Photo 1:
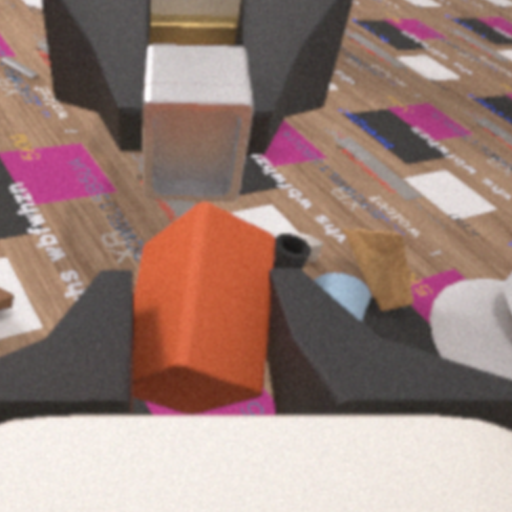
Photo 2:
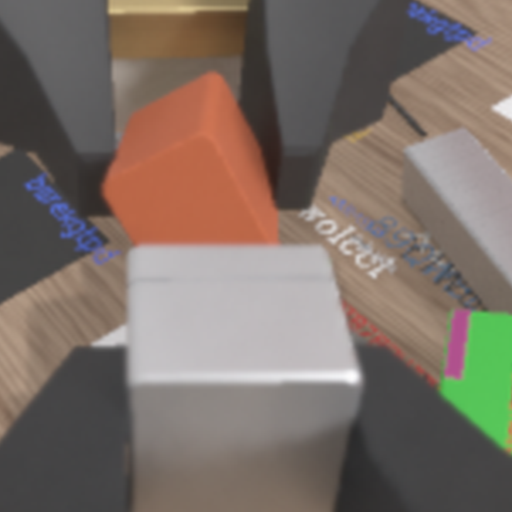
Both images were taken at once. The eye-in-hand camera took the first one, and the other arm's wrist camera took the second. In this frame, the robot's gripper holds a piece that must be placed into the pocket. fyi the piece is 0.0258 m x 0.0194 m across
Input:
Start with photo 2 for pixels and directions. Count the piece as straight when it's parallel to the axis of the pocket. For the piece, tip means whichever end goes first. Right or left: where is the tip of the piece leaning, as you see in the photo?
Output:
left
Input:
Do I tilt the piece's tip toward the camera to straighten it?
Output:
No.
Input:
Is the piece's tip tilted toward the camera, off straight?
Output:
Yes.
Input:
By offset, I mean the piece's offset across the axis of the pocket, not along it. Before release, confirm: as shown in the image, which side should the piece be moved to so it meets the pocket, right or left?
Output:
Right
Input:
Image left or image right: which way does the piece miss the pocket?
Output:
Image left
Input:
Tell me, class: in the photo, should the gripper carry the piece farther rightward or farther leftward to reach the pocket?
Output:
It should carry it farther rightward.
